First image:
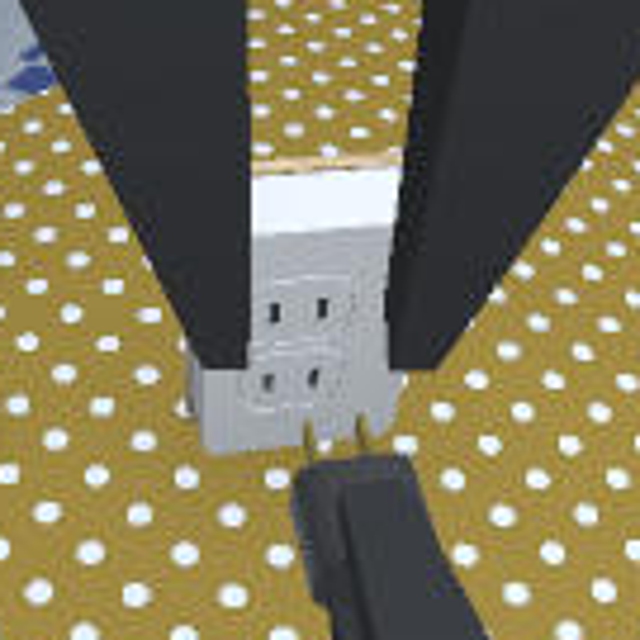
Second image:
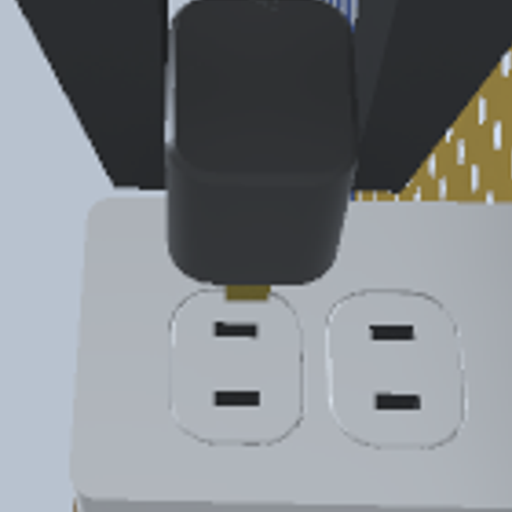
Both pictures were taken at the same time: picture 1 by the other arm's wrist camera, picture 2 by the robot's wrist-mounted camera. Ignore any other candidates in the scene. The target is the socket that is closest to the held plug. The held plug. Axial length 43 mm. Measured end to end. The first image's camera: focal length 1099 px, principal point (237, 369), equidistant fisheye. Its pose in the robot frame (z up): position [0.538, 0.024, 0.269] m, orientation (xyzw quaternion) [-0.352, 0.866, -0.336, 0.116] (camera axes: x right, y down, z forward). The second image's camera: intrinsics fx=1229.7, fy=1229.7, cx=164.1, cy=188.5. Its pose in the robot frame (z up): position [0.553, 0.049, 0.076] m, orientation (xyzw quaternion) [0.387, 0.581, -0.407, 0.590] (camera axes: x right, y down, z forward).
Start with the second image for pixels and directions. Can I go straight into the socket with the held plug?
Yes. It's lined up and straight, so slide it straight in.
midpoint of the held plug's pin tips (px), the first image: (331, 424)
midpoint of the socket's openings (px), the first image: (298, 311)
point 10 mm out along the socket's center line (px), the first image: (307, 339)
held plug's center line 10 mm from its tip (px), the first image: (341, 457)
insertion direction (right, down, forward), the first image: [-0.18, -0.74, 0.65]
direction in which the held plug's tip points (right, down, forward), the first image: [-0.18, -0.74, 0.65]
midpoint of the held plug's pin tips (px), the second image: (245, 258)
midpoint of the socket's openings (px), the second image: (236, 363)
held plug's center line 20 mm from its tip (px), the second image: (252, 185)
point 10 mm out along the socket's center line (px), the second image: (238, 338)
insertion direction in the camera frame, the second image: [0.01, 0.53, 0.85]
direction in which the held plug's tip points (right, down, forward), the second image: [0.01, 0.53, 0.85]
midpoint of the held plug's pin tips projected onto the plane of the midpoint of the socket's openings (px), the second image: (236, 364)
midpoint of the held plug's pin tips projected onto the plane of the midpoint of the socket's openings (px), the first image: (298, 311)

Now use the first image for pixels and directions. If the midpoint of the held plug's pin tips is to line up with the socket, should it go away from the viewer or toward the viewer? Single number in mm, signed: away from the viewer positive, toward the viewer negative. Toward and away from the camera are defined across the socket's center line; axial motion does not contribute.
0
